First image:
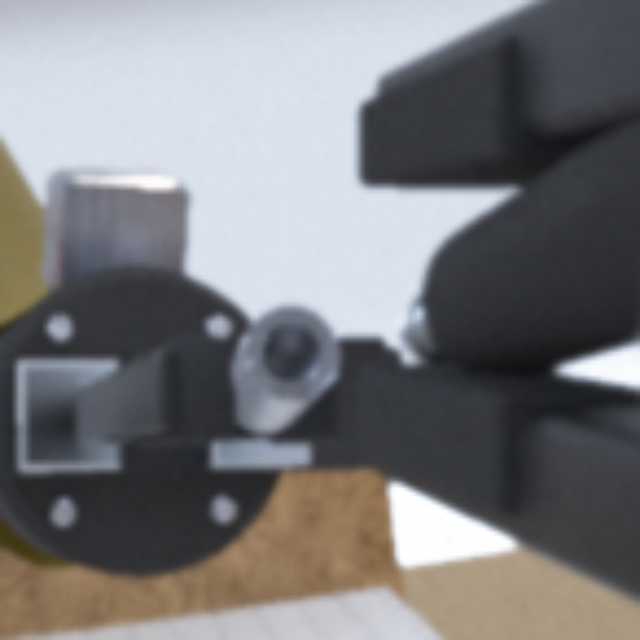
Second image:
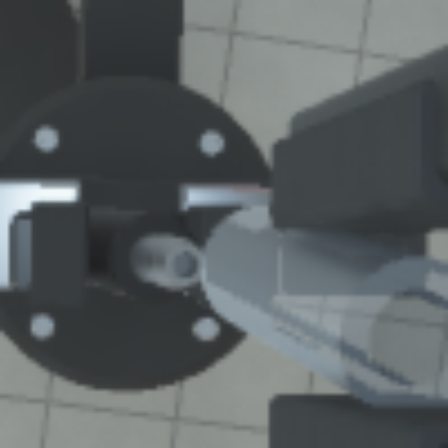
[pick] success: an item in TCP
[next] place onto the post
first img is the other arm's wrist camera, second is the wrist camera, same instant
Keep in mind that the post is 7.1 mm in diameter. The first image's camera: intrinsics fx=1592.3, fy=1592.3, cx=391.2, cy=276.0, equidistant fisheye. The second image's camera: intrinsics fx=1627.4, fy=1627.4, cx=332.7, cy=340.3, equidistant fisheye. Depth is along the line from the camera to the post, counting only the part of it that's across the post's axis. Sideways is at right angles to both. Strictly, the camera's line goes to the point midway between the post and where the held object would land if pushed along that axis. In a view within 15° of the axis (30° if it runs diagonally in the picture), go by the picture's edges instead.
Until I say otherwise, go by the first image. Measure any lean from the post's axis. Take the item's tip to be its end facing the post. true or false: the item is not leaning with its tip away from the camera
true
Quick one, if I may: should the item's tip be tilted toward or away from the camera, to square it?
Away
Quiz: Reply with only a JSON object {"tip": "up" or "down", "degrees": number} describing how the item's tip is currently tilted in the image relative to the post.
{"tip": "up", "degrees": 4}
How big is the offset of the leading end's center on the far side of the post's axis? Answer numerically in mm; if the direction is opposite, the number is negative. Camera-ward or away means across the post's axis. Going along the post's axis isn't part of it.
-0.1
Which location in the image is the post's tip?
[428, 333]
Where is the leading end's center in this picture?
[291, 352]
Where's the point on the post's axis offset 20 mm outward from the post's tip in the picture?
[375, 356]
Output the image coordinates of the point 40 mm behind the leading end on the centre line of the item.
[263, 391]
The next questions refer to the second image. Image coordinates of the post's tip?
[185, 265]
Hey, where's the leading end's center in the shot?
[260, 267]
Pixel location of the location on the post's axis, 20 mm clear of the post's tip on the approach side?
[220, 272]
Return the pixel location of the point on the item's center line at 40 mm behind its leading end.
[415, 337]
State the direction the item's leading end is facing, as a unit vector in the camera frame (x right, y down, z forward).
[-0.33, -0.17, 0.93]
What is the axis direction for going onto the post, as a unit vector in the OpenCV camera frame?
[-0.30, -0.09, 0.95]
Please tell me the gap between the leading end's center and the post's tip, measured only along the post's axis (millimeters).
54.3 mm
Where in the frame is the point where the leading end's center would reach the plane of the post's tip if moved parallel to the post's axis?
[153, 247]
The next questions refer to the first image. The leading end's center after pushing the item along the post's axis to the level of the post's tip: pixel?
[403, 286]
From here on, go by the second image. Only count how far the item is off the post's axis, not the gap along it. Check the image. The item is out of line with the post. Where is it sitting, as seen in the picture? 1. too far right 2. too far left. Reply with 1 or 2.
2
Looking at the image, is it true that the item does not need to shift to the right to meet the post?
No
